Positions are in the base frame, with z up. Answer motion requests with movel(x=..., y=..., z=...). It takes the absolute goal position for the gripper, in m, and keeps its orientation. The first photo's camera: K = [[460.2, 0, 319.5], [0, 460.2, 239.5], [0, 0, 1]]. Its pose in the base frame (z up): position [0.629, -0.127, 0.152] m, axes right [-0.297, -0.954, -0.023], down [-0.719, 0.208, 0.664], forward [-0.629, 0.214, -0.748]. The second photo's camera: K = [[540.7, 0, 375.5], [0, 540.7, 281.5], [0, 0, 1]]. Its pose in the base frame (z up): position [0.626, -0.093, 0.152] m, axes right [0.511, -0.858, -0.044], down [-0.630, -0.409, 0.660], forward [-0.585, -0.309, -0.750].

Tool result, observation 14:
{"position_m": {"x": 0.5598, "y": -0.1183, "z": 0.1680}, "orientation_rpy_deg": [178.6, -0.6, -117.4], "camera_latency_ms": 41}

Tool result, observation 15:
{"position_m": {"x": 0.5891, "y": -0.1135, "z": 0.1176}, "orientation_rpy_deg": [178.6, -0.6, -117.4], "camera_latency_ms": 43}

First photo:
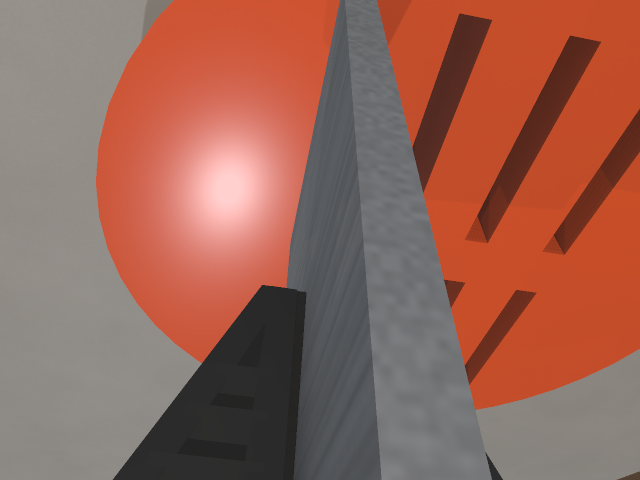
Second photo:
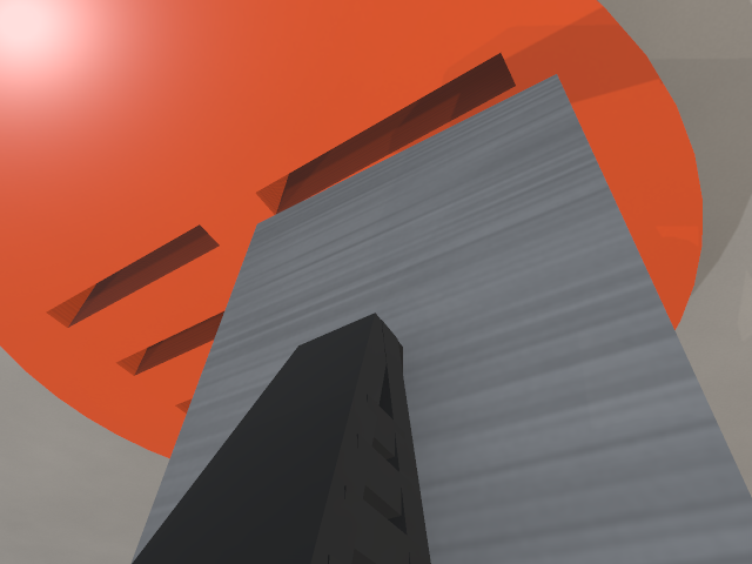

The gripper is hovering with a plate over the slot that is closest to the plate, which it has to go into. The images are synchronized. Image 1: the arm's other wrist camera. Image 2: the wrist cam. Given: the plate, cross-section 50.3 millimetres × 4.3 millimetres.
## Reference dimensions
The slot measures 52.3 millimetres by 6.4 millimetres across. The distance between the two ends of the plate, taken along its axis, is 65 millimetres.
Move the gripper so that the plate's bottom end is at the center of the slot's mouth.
movel(x=0.5820, y=-0.1131, z=0.0982)
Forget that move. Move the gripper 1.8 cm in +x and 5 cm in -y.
movel(x=0.6071, y=-0.1635, z=0.1176)
